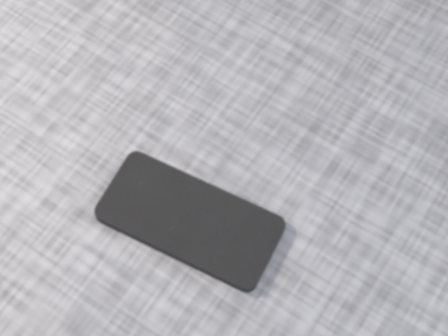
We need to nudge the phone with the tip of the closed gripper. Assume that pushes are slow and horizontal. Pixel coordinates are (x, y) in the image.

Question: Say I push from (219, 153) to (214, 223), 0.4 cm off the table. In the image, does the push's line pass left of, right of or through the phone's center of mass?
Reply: Right of it

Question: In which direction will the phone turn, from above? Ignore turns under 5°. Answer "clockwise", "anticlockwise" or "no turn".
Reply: clockwise
